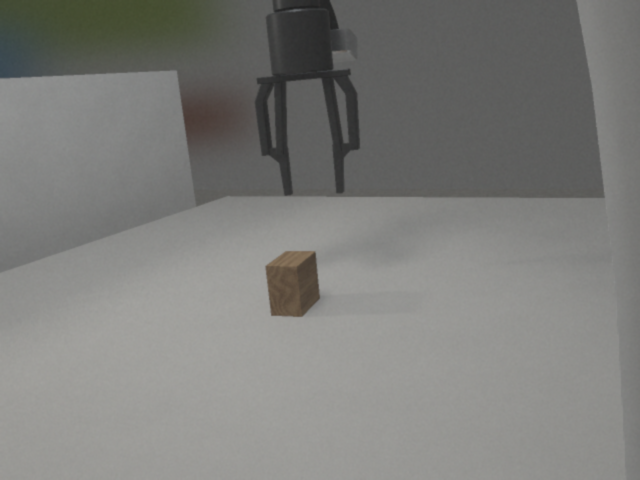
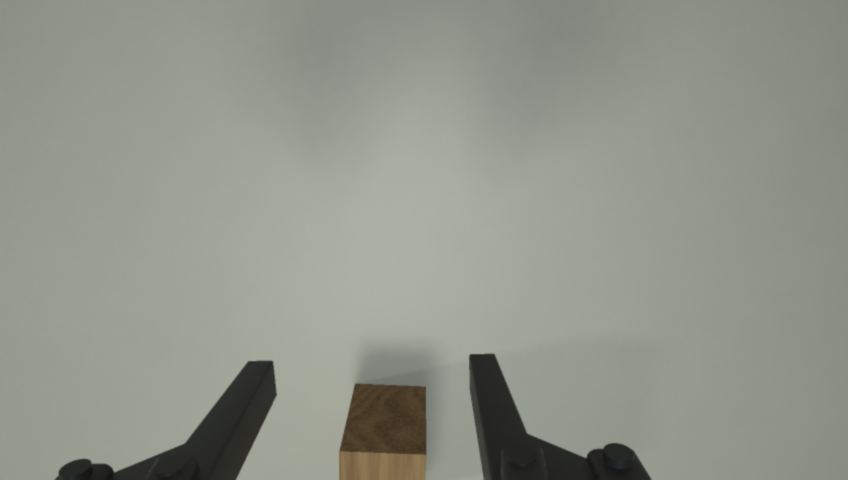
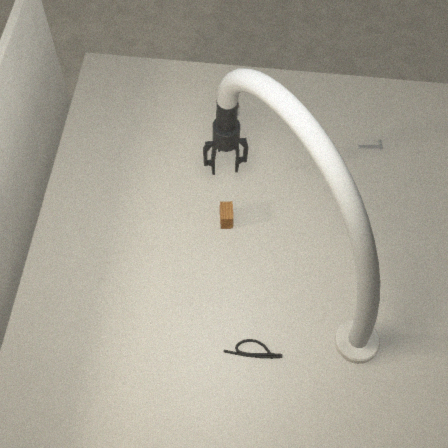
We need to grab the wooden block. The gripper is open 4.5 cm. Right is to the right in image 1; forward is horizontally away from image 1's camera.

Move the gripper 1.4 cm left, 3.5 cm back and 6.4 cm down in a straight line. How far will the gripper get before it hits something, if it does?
All the way
